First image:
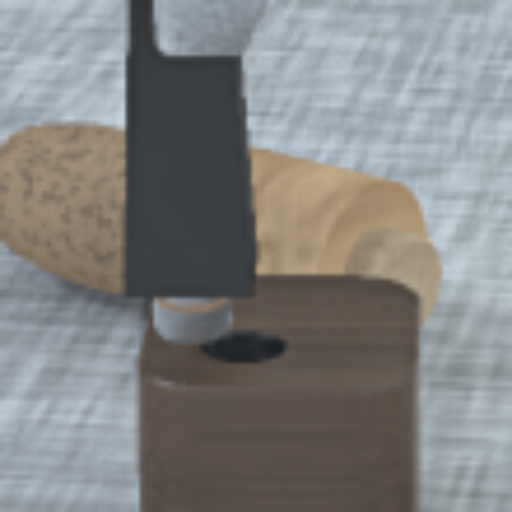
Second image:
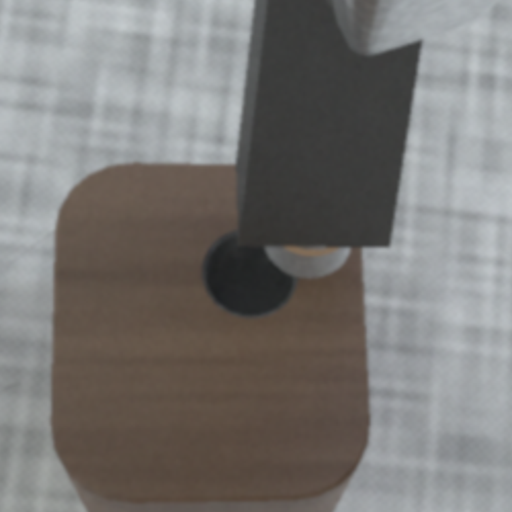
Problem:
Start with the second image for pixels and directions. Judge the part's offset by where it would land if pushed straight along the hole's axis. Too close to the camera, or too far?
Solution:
Too far.

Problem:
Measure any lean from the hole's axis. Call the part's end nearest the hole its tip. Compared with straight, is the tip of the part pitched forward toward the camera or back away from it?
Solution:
The tip is pitched forward toward the camera.

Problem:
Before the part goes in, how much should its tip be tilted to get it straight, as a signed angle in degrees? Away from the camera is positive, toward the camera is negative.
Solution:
+10°

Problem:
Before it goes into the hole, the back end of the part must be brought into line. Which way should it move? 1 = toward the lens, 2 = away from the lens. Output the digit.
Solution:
1

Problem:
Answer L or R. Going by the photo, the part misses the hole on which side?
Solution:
R
